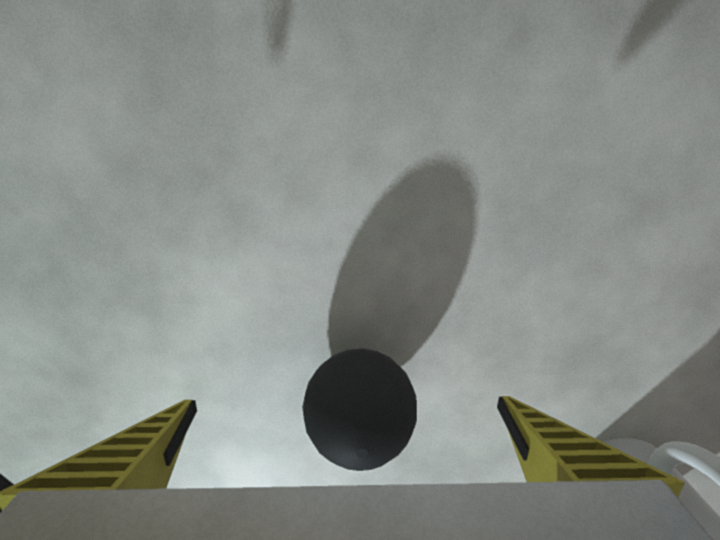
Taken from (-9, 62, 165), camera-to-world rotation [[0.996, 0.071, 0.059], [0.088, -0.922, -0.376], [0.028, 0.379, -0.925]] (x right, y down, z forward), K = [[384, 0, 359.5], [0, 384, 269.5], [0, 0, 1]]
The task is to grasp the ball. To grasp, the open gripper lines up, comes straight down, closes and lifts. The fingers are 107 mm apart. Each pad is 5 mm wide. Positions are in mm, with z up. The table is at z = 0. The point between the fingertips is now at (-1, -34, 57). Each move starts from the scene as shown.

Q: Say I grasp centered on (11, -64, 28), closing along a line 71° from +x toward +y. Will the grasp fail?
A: No

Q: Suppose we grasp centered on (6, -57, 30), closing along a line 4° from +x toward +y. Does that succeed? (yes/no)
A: yes
